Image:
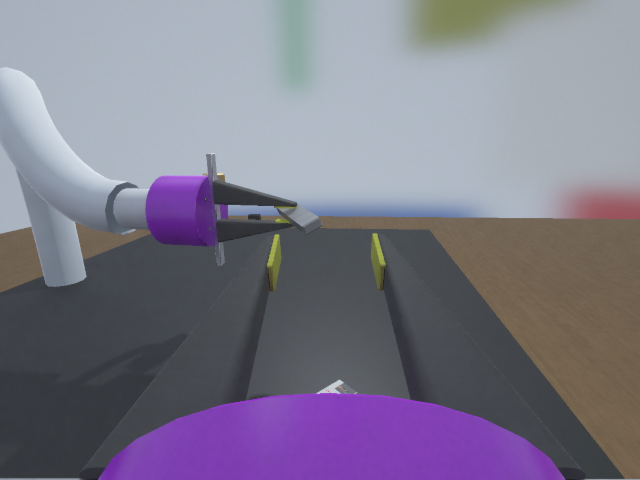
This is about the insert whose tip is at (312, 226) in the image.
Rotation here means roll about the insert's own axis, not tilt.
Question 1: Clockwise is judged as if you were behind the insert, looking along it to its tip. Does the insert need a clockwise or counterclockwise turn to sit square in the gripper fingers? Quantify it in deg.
counterclockwise, 24 degrees

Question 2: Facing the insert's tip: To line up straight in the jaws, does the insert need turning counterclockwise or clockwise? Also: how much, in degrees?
clockwise, 24 degrees

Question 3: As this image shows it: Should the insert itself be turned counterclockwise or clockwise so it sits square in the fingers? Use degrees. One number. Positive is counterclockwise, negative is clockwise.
-24
